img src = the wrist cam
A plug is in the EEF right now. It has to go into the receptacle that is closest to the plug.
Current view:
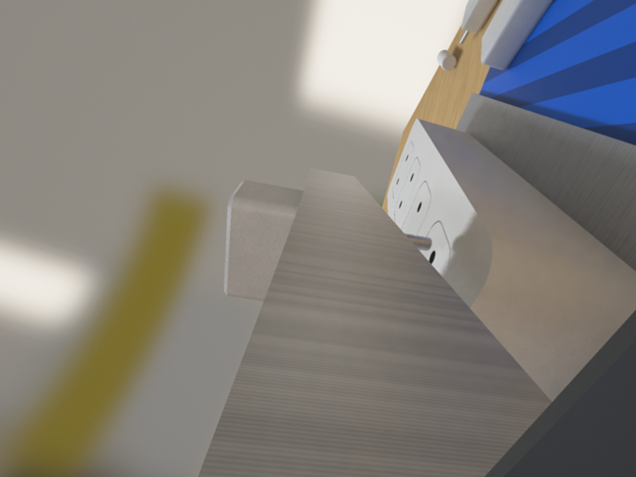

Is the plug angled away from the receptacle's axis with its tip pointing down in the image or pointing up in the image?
Up

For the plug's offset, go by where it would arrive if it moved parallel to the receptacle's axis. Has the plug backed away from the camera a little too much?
No

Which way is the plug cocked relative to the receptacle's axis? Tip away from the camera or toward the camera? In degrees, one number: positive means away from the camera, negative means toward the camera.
7

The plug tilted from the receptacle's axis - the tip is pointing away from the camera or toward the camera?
Away

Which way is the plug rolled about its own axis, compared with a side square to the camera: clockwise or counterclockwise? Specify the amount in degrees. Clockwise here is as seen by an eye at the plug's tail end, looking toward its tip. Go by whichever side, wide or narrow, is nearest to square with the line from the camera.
Clockwise, 31 degrees

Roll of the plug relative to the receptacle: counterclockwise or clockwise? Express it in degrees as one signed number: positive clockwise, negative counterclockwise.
-3

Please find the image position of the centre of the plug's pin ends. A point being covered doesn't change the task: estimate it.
(419, 268)

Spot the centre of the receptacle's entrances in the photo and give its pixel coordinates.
(421, 277)

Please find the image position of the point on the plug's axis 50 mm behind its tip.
(270, 244)

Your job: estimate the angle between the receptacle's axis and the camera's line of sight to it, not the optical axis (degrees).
72 degrees

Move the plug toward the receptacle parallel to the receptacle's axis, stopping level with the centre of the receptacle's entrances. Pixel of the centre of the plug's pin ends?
(435, 273)

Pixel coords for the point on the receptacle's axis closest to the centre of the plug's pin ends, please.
(407, 273)

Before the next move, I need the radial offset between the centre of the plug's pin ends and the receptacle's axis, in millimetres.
13 mm
